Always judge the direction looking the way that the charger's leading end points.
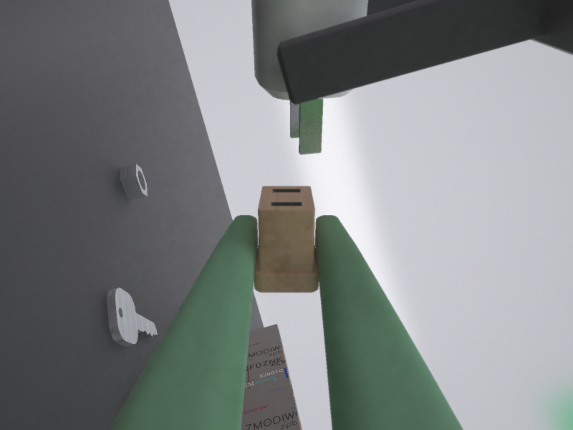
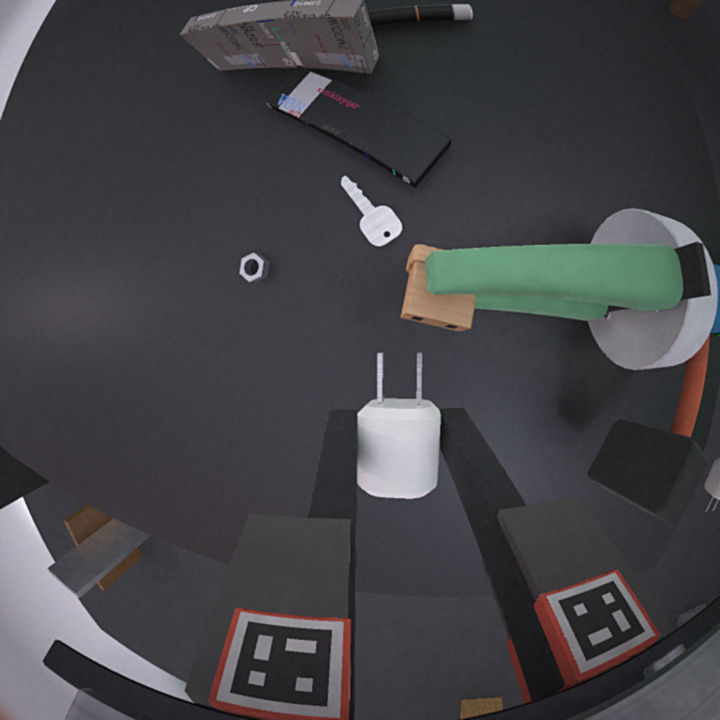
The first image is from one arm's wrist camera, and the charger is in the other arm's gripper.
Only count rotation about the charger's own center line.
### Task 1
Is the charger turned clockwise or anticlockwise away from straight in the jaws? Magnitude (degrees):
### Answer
anticlockwise, 11 degrees

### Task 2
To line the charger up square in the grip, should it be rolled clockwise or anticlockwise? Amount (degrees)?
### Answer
clockwise, 11 degrees

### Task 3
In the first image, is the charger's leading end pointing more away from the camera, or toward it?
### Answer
away
